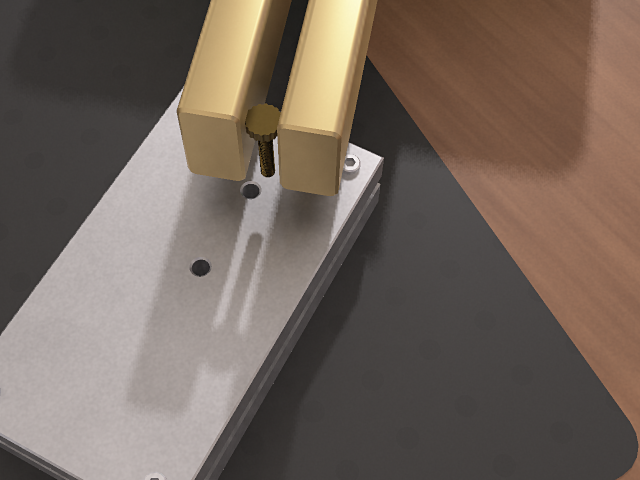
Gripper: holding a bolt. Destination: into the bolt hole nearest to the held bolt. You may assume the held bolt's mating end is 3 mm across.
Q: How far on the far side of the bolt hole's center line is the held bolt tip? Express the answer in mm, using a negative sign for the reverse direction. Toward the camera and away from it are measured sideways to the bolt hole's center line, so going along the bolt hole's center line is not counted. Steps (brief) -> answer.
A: Bottom at (268, 171), bolt hole at (250, 190)
Gap along the axis ≈ 8.1 mm
Pushed straight in, it lands at (269, 192)
Its miss has a component of 3.5 px towards the camera
Scale that way ≈ 4.09 px/mm
Offset = 3.5 / 4.09 = 0.9 mm
=> -0.9
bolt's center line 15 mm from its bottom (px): (264, 129)
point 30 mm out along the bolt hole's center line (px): (242, 105)
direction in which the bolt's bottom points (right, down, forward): [0.00, 0.47, 0.88]
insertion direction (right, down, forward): [-0.01, 0.47, 0.88]
